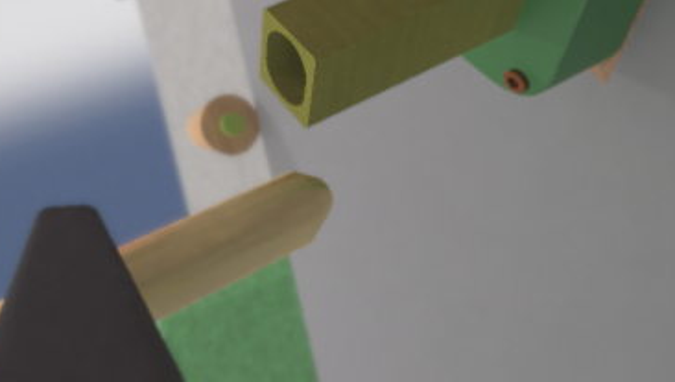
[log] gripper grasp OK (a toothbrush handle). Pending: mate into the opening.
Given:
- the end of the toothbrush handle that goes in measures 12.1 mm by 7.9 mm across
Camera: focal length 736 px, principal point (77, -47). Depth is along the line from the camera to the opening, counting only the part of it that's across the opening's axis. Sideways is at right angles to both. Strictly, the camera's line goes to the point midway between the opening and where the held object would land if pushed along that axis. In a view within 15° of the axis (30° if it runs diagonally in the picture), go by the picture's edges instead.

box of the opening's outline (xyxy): [266, 31, 306, 106]
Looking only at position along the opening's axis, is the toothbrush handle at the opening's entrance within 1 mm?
no
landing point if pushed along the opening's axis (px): (377, 168)
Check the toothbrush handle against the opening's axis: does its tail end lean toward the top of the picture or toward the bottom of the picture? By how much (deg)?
2.1 deg up
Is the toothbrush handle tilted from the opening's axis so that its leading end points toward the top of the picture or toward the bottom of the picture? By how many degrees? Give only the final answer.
2.1 deg down
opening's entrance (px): (285, 68)
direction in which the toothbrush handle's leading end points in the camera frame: [0.88, -0.22, 0.42]
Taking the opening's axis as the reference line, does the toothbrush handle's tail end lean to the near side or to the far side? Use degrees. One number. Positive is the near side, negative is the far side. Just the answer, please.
11.9
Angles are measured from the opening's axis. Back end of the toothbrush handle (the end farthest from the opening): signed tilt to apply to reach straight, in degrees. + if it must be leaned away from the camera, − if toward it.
11.9°
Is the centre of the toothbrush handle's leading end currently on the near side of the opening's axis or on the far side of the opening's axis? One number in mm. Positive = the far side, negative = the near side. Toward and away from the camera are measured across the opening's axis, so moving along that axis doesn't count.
-11
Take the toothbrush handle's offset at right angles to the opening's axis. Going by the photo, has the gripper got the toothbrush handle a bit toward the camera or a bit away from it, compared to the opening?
A bit toward the camera, 11 mm.
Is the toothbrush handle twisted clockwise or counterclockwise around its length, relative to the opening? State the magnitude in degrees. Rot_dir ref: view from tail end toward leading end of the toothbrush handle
0.2 deg counterclockwise
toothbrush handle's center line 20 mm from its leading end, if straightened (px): (199, 258)
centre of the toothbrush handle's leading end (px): (318, 198)
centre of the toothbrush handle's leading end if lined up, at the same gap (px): (231, 92)
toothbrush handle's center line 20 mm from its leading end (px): (207, 251)
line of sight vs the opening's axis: 64.5 deg
